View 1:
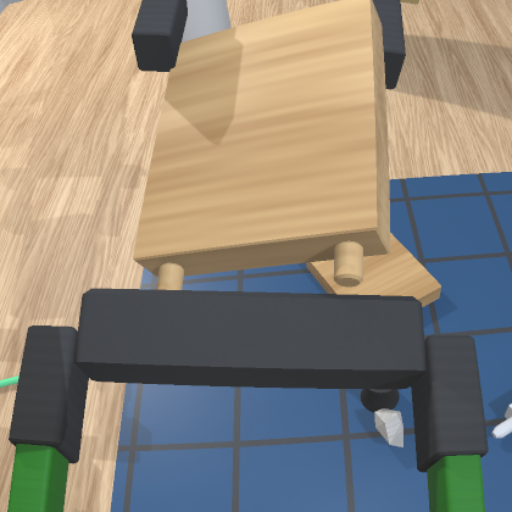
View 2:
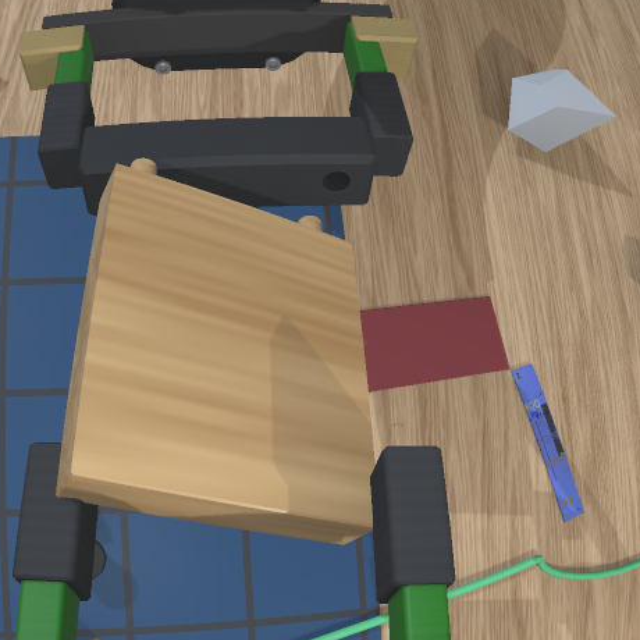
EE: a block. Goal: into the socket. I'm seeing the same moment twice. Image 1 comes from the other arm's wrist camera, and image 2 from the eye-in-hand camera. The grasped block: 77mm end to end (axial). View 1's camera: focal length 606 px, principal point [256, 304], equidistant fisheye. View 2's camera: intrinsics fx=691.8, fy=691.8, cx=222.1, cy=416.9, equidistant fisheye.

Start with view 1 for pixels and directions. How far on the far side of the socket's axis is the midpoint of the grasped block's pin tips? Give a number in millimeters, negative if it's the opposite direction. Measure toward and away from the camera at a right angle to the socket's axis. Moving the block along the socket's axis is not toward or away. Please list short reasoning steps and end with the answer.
View 1: tip at [251, 291], socket at [232, 301]
View 2: tip at [230, 194], socket at [246, 183]
Let g be the gap along the axis, d the offset away from view 1's camera, and s the offset to the right in view 1
s ≈ 4.0 mm
In view 1 it looks 2.3 mm out along the axis: 0.94 g - 0.35 d + 0.01 s = 2.3
In view 2 it looks 2.0 mm out along the axis: 0.68 g + 0.73 d - 0.05 s = 2.0
Solving: g = 2.6 mm, d = 0.6 mm
=> 0.6
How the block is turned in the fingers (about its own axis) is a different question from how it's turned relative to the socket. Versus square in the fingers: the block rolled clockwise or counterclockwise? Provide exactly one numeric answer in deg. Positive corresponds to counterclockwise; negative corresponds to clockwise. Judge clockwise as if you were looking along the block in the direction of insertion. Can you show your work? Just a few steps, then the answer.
Across its tip, its midline runs from [157, 300] to [361, 281]
Square in the fingers, that would run from [140, 282] to [364, 300]
So it's rolled about 25° clockwise
=> -25
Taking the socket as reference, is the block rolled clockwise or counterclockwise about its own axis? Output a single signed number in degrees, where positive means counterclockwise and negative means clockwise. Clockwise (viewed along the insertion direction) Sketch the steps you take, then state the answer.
Across its tip, its midline runs from [157, 300] to [361, 281]
Matched to the socket, that would run from [140, 282] to [364, 300]
So it's rolled about 25° clockwise
=> -25
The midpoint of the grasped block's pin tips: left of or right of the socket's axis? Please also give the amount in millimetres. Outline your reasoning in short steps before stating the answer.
Tip at [251, 291], socket at [232, 301]
Gap along the axis ≈ 2.7 mm
Pushed straight in, it lands at [251, 303]
Its miss has a component of 19.3 px right
Scale that way ≈ 4.79 px/mm
Offset = 19.3 / 4.79 = 4.0 mm
=> right, 4.0 mm
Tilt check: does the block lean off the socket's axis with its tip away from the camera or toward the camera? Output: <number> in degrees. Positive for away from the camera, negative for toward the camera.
0
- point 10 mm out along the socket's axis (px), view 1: [233, 258]
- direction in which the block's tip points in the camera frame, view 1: [-0.08, 0.93, -0.35]
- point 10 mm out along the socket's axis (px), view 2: [249, 213]
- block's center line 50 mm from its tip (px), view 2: [227, 378]
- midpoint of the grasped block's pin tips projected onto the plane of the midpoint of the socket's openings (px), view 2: [229, 186]
